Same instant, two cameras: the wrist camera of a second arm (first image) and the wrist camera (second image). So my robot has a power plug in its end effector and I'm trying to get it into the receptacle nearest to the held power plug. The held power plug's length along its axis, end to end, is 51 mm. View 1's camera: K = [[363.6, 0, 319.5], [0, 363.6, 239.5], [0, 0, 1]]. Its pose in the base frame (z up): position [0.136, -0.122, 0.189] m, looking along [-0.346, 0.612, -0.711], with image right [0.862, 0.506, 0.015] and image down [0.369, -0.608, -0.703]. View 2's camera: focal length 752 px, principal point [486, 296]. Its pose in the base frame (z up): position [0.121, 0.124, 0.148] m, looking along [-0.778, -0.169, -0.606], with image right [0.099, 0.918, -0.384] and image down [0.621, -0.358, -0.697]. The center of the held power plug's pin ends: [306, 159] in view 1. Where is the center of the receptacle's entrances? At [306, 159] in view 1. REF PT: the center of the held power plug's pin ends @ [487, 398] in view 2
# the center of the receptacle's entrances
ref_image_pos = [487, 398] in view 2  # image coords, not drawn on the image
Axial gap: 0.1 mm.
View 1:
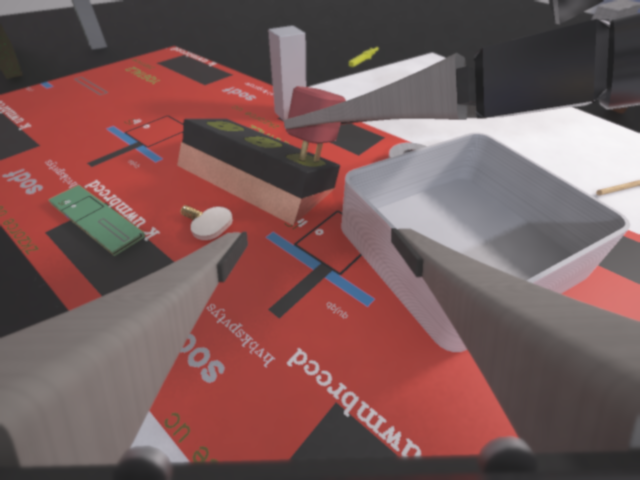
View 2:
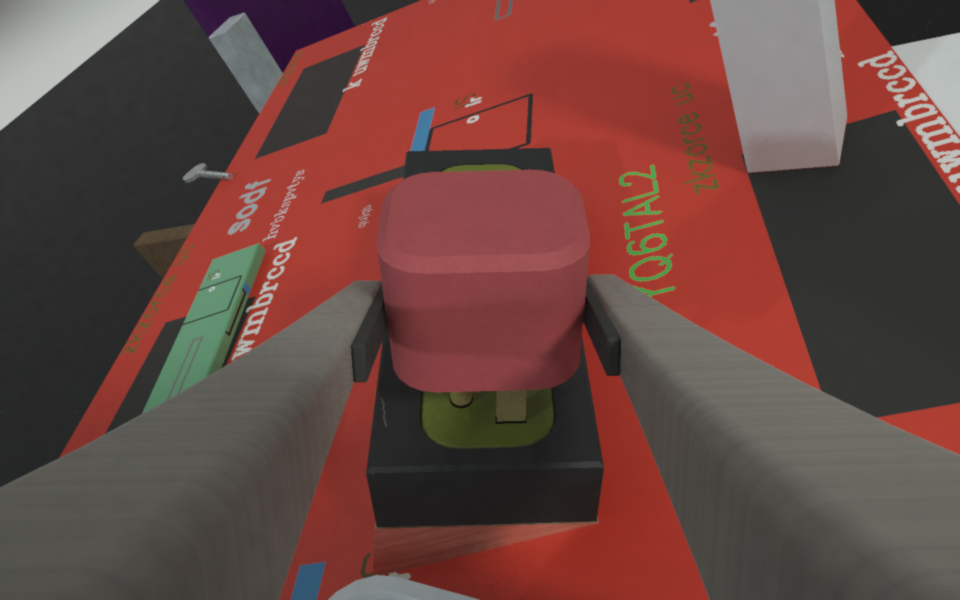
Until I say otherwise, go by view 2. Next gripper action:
It's lined up and straight, so slide it straight in.
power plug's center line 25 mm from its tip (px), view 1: [313, 127]
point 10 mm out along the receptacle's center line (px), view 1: [308, 147]
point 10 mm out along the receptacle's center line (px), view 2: [486, 368]
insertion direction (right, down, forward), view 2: [0.02, 0.76, 0.65]
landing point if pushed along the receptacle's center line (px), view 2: [487, 398]
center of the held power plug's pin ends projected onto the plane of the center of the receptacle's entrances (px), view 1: [306, 159]
